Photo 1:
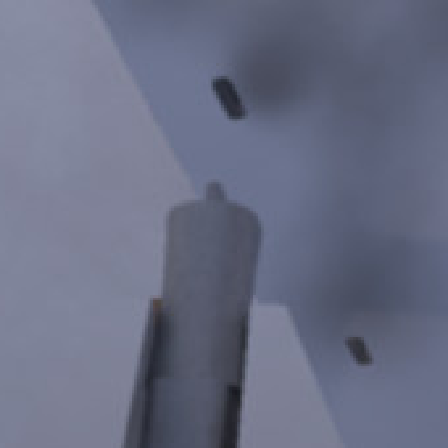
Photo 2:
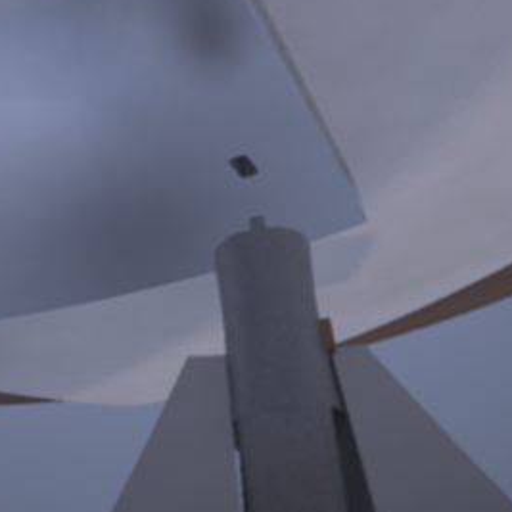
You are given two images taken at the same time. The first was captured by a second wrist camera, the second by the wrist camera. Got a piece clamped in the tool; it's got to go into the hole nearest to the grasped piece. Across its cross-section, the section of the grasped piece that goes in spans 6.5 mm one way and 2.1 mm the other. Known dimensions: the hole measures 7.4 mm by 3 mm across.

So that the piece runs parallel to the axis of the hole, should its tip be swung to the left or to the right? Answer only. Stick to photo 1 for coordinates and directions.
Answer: right
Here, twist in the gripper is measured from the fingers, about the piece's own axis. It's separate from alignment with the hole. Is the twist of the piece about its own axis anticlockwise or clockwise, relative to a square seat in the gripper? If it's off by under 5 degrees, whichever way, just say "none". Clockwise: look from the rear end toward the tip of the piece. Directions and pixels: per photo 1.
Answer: anticlockwise
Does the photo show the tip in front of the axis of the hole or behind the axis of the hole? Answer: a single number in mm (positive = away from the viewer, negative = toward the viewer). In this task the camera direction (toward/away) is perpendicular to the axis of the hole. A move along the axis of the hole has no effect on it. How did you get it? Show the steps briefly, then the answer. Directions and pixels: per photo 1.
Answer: Photo 1: tip at (218, 194), hole at (228, 98)
Photo 2: tip at (258, 231), hole at (244, 166)
Let g be the gap along the axis, d the offset away from photo 1's camera, and s the offset to the right in photo 1
s ≈ 3.1 mm
In photo 1 it looks 12.7 mm out along the axis: 0.58 g + 0.81 d - 0.02 s = 12.7
In photo 2 it looks 8.9 mm out along the axis: 0.88 g - 0.42 d - 0.22 s = 8.9
Solving: g = 13.7 mm, d = 5.9 mm
Answer: 5.9
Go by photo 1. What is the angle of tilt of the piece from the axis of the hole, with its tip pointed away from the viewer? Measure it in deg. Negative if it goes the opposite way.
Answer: -15
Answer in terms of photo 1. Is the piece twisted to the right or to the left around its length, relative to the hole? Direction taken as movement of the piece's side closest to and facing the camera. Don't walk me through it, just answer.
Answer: right
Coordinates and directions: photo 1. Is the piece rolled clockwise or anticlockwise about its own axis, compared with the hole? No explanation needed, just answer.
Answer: clockwise
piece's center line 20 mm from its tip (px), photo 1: (204, 328)
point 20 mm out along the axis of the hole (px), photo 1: (196, 185)
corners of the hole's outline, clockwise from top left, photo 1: (209, 80), (227, 75), (248, 117), (230, 121)
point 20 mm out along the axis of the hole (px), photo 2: (271, 289)
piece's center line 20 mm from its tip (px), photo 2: (276, 358)
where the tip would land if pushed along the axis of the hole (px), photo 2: (239, 145)
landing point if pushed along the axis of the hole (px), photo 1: (238, 137)
